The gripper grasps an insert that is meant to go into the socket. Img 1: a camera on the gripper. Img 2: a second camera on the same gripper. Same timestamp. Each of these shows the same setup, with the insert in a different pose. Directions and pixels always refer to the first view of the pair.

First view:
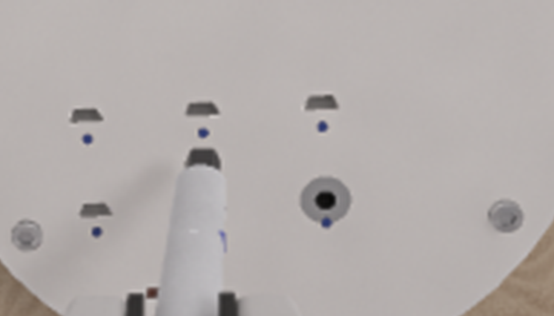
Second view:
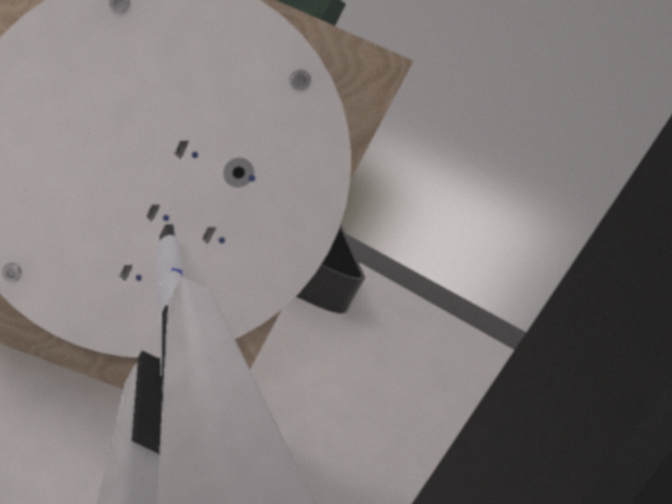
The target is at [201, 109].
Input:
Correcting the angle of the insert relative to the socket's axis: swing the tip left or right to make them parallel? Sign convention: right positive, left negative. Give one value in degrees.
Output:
-0.5
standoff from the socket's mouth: 15 mm

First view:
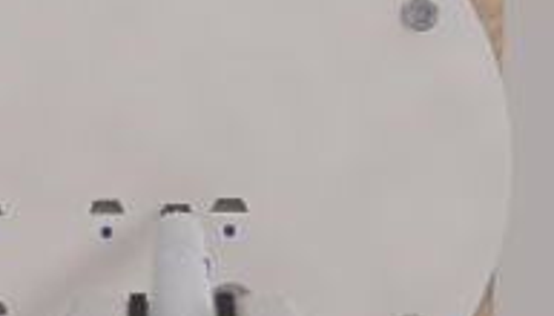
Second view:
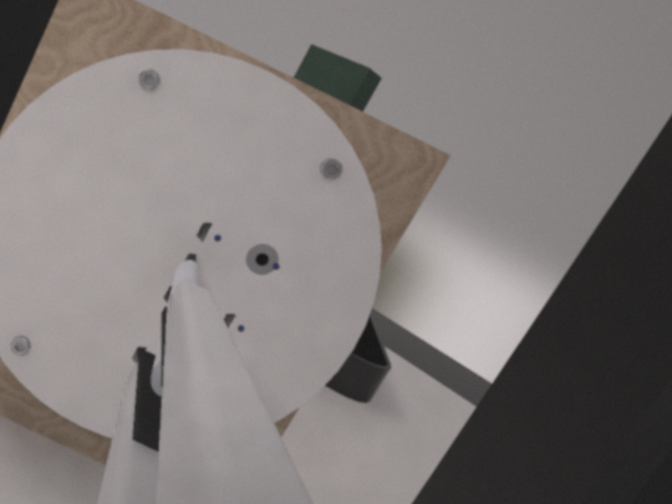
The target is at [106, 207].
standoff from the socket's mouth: 3 mm
